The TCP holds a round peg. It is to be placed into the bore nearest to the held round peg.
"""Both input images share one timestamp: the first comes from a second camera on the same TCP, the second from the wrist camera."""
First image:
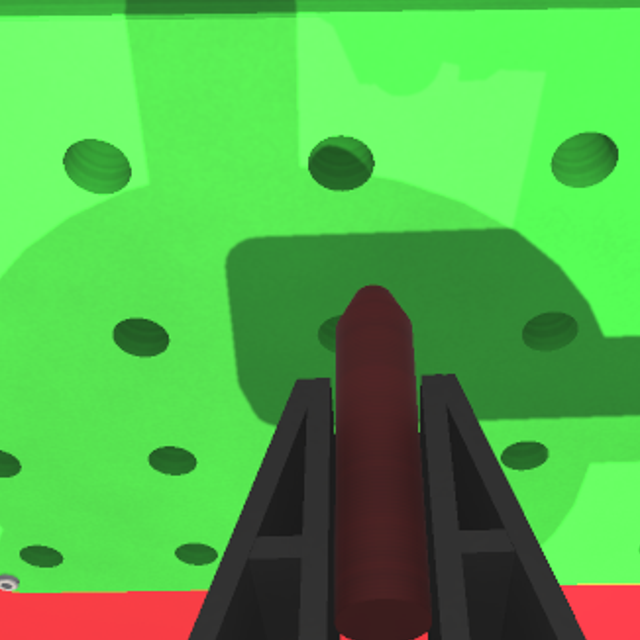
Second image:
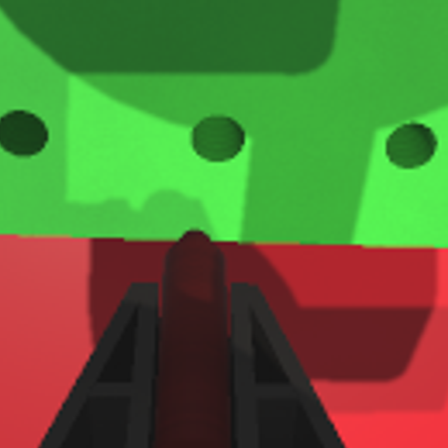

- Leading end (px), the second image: (194, 242)
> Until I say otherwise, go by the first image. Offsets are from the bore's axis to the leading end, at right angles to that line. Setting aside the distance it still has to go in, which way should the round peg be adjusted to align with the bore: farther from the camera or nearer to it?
Farther
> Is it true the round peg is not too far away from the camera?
Yes
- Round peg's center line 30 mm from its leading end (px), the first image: (381, 546)
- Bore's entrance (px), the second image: (217, 139)
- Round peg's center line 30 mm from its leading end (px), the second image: (193, 412)
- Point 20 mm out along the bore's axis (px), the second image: (220, 215)
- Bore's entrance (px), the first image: (341, 164)
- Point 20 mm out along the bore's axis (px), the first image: (341, 276)
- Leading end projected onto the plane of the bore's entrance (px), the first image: (368, 156)
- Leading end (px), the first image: (373, 298)
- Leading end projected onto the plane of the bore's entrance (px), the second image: (195, 144)
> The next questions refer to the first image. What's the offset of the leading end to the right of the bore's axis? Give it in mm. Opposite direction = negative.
3.3
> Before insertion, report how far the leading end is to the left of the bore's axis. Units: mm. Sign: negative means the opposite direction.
-3.3
